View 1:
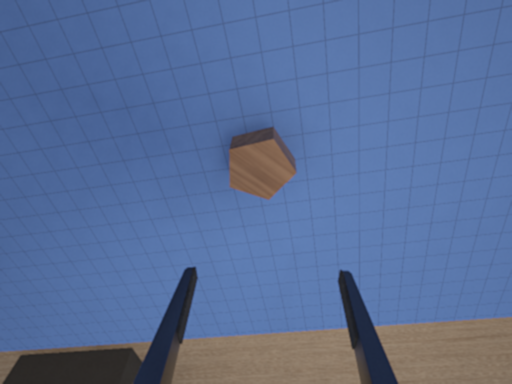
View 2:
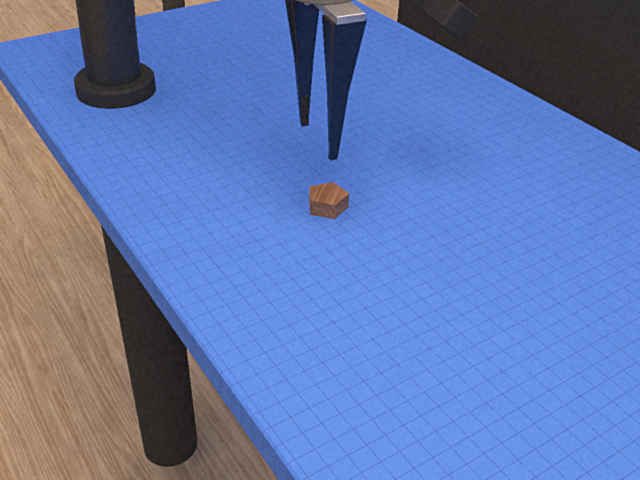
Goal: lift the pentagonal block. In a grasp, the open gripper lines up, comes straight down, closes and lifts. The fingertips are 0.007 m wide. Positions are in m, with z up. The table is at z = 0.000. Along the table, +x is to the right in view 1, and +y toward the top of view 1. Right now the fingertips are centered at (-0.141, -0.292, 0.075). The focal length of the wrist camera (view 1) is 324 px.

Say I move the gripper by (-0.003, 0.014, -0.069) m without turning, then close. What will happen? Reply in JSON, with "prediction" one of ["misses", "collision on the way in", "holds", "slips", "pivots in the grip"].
{"prediction": "holds"}

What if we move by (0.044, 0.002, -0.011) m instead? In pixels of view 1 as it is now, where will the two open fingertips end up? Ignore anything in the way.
(304, 252) and (440, 255)
